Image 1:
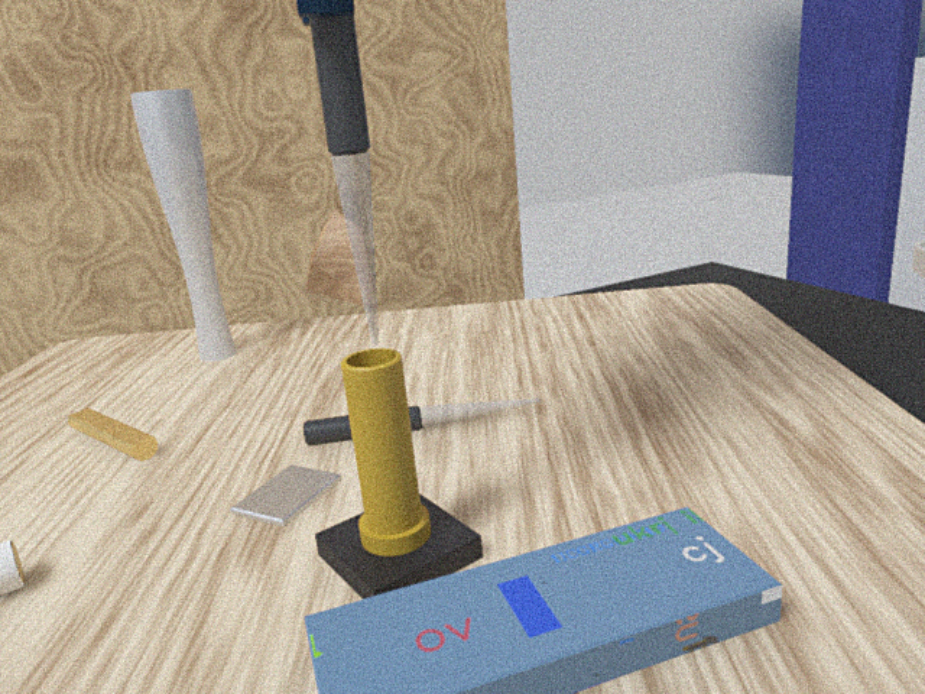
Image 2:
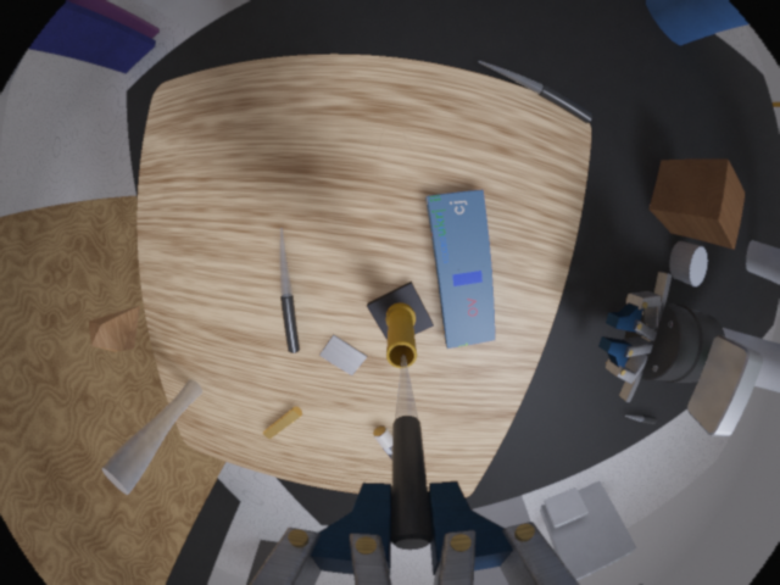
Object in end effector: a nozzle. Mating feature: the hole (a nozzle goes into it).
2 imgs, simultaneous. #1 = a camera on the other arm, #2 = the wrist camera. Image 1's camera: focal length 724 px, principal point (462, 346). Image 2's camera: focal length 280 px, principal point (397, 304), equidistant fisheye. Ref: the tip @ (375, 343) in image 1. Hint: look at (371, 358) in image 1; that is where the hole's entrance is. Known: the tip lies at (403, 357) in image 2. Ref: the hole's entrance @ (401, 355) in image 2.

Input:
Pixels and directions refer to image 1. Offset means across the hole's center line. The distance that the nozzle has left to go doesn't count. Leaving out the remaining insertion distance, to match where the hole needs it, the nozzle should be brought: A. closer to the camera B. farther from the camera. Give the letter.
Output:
B
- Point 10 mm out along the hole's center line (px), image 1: (366, 322)
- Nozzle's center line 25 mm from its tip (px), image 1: (363, 250)
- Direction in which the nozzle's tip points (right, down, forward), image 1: [0.09, 0.94, 0.34]
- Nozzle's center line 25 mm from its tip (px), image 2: (405, 386)
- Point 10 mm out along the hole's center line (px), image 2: (401, 366)
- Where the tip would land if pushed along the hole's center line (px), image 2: (403, 353)
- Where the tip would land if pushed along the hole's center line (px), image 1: (377, 358)
